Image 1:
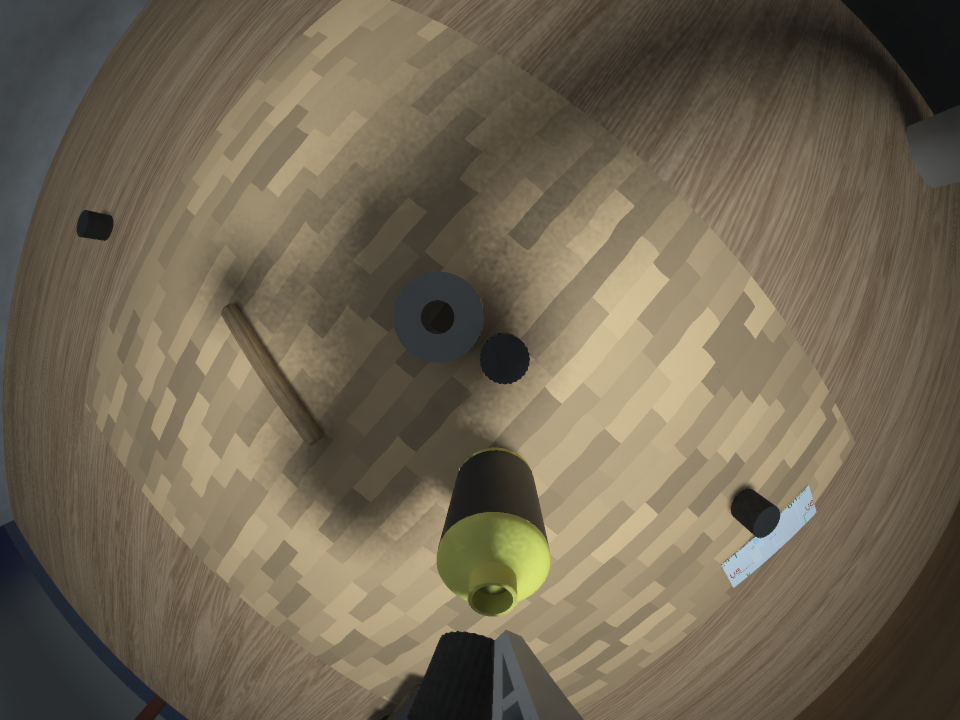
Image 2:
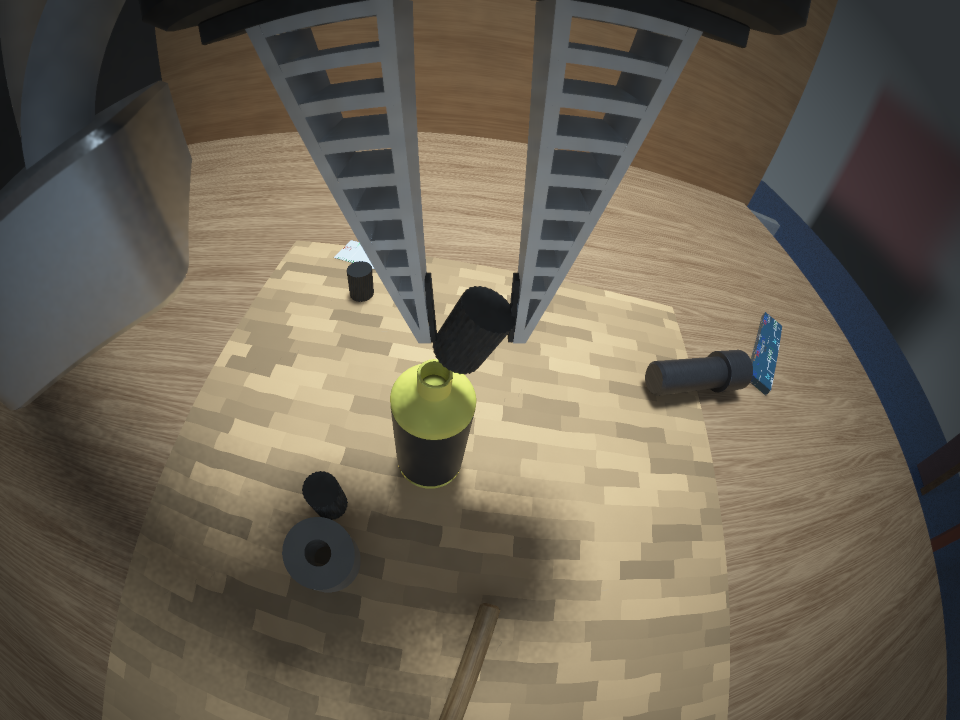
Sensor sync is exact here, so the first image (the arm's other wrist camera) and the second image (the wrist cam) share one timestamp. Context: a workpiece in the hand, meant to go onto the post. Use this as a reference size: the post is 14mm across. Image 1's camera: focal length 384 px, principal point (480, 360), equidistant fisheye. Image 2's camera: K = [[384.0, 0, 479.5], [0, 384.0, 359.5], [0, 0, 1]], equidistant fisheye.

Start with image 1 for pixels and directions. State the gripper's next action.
Swing the workpiece's tail end 12° right and 15° towards the camera, pivoting on its leading end. Move the workpiece 3.9 mm right and 6.2 mm towards the camera. Then push it straight on.
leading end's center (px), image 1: (475, 649)
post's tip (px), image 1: (492, 600)
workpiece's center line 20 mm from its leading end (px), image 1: (452, 714)
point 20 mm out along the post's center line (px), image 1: (491, 651)
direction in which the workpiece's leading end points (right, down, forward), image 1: [0.25, -0.34, 0.91]
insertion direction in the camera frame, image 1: [0.04, -0.10, 0.99]
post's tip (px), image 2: (435, 373)
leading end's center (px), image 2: (457, 351)
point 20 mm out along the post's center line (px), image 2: (437, 339)
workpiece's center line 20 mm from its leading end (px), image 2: (483, 317)
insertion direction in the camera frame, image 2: [-0.14, 0.61, 0.78]
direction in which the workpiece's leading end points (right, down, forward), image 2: [-0.45, 0.53, 0.72]
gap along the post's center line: 14.1 mm
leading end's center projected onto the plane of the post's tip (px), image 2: (454, 374)
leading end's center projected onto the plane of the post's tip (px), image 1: (477, 614)
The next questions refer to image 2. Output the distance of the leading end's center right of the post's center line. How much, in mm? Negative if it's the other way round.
+7.3
